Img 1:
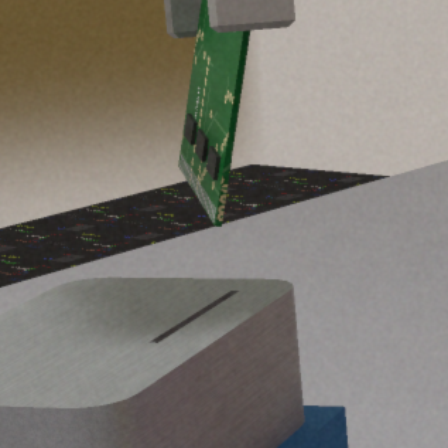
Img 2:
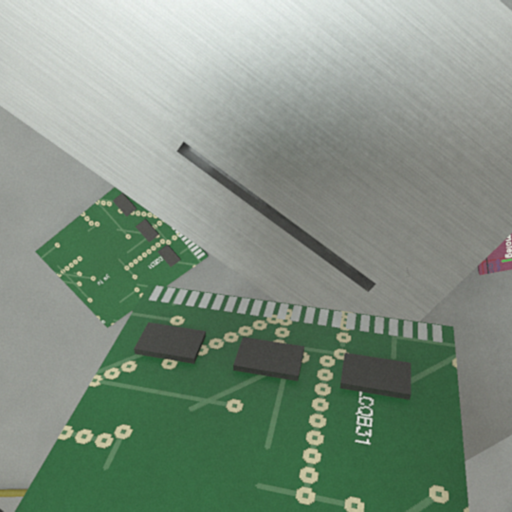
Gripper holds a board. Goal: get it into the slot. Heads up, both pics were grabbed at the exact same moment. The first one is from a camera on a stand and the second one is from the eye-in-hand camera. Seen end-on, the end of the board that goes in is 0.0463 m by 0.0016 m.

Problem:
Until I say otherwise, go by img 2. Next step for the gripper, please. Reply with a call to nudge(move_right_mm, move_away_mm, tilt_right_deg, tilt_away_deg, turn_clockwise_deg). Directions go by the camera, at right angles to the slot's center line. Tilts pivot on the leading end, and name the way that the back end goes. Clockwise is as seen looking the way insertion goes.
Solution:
nudge(-2.7, -3.8, 9, -11, 35)
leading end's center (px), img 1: (198, 195)
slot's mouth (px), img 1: (196, 315)
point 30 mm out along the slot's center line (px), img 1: (184, 193)
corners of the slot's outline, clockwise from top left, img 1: (148, 342), (230, 290), (239, 290), (158, 342)
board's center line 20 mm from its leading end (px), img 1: (210, 115)
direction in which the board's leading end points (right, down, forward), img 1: [-0.18, 0.95, 0.27]
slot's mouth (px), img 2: (279, 219)
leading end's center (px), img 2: (292, 307)
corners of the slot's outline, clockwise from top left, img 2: (183, 141), (376, 283), (368, 292), (176, 151)
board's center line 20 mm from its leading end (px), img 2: (267, 407)
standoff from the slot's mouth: 28 mm
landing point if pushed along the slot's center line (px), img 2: (292, 238)
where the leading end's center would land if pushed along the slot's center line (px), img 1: (209, 310)
